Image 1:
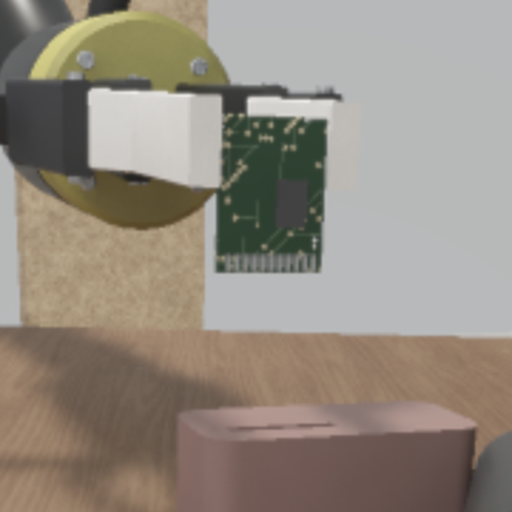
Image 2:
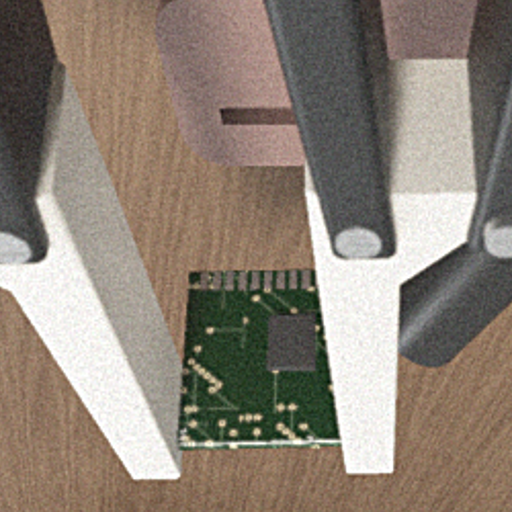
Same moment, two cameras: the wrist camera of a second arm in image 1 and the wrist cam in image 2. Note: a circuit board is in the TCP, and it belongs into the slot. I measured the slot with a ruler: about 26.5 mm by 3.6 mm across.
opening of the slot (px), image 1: [282, 427]
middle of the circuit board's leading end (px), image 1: [268, 273]
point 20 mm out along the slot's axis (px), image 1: [284, 340]
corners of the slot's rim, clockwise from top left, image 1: [225, 427], [331, 422], [337, 426], [230, 431]
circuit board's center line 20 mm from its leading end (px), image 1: [271, 178]
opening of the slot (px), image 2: [297, 116]
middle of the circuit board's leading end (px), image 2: [267, 272]
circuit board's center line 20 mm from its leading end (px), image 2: [264, 375]
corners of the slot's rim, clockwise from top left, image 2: [219, 108], [373, 107], [374, 124], [222, 125]
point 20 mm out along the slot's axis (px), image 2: [296, 203]
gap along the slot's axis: 35 mm
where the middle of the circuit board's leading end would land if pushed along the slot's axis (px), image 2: [272, 114]
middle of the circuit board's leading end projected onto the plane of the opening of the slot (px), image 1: [264, 427]

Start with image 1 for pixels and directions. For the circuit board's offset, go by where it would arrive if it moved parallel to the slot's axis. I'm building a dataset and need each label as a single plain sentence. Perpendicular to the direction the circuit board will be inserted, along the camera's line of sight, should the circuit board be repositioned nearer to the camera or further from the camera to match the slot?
It should be repositioned further from the camera.

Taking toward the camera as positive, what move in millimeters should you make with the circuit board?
-1 mm

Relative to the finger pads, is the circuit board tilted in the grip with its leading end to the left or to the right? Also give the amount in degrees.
0°

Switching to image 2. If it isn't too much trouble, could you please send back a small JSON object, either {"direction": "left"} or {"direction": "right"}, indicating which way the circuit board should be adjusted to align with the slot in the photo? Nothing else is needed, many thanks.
{"direction": "right"}

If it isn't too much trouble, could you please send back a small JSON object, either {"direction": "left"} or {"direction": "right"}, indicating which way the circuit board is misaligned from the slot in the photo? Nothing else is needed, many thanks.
{"direction": "left"}
